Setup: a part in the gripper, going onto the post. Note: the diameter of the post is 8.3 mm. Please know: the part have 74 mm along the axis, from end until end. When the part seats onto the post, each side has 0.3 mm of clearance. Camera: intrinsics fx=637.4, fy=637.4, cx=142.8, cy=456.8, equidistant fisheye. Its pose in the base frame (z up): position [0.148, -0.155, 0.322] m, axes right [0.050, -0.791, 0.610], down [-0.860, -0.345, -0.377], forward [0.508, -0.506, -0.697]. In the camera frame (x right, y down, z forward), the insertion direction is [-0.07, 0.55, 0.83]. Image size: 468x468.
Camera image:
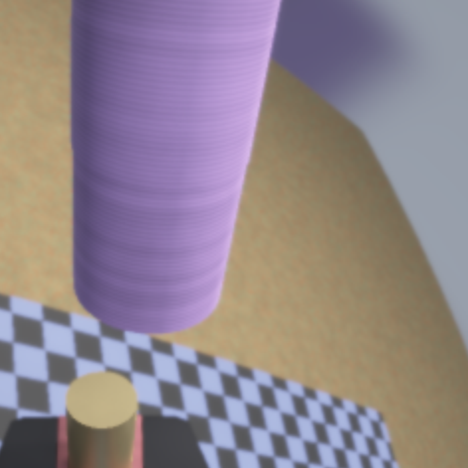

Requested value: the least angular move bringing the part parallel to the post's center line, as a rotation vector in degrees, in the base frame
[0, 0, 0]
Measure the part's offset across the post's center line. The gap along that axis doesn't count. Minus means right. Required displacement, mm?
3.9 mm
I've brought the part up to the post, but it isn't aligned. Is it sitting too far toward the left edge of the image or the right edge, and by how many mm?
The right edge, 3.9 mm
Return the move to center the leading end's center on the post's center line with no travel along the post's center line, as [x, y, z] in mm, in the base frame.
[0.4, 3.2, -2.2]
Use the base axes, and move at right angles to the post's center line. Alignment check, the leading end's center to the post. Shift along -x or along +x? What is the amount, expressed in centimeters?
0.04 cm +x
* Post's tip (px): [101, 398]
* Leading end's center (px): [146, 284]
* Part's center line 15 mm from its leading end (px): [160, 142]
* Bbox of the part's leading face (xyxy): [73, 241, 218, 336]
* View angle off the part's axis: 49°
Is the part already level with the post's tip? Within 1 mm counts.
No
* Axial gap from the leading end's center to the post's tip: 1.78 cm
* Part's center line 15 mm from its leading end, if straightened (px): [160, 142]
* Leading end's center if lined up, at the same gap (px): [105, 279]
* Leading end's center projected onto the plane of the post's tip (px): [135, 403]
